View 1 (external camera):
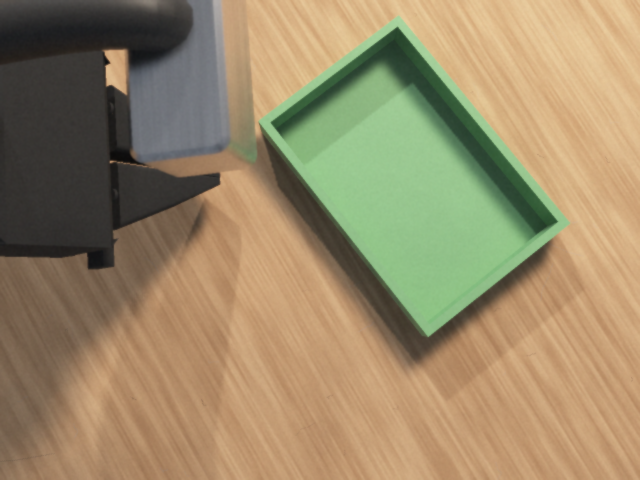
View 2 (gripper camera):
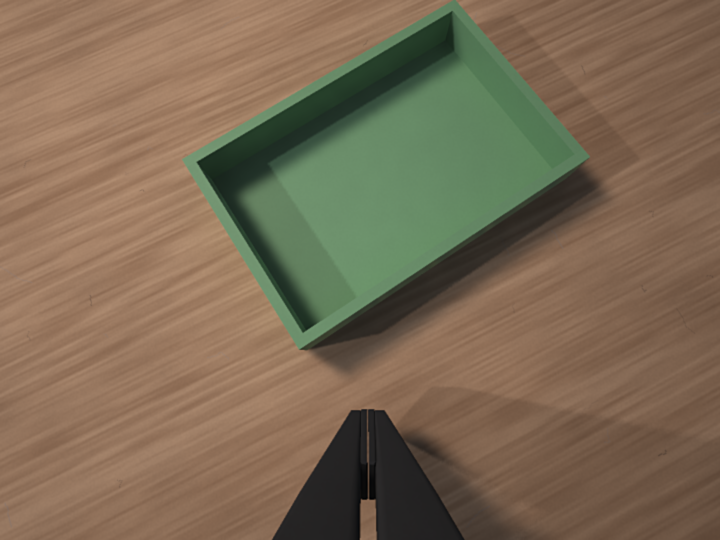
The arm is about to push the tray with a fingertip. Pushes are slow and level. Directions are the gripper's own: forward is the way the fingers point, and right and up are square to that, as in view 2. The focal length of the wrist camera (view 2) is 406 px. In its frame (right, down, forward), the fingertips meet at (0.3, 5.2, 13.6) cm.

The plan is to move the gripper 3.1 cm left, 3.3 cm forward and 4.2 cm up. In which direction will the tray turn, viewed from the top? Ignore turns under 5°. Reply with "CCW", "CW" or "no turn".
CW
